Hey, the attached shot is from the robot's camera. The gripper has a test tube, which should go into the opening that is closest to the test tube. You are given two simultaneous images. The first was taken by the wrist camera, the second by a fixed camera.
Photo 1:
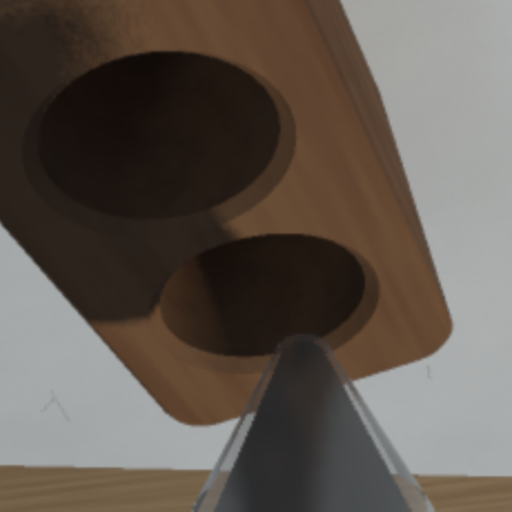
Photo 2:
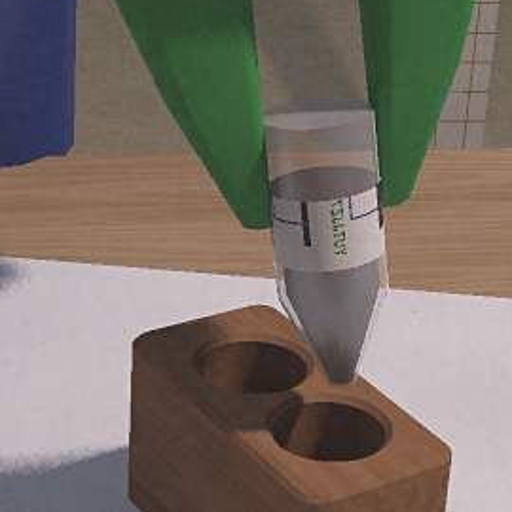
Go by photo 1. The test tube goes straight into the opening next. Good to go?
Not yet. Swing the test tube's tail end 6 degrees to the right and 9 degrees away from the viewer, pivoting on its leading end. Move the test tube 3.8 mm to the left and 3.6 mm away from the viewer. Then slide it straight in.
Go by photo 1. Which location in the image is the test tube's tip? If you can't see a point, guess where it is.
[303, 351]
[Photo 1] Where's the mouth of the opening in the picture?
[265, 308]
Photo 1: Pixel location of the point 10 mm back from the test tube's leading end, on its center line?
[306, 422]
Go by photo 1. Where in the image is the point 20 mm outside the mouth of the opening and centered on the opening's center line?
[289, 454]
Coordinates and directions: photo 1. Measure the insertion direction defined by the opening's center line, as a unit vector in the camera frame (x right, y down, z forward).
[-0.12, -0.62, 0.78]
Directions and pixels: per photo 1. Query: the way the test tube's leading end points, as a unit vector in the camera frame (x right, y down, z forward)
[0.02, -0.51, 0.86]
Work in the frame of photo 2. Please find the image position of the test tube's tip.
[341, 382]
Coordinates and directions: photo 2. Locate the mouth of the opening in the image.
[329, 426]
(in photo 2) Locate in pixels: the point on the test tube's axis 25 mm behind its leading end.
[332, 285]
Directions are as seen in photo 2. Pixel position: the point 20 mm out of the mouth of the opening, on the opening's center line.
[335, 353]
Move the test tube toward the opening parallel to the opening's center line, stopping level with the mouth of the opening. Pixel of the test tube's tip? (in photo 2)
[338, 416]
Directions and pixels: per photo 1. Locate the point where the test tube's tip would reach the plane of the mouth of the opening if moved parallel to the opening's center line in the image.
[290, 286]
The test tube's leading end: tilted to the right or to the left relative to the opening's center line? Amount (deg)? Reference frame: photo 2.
9 degrees right
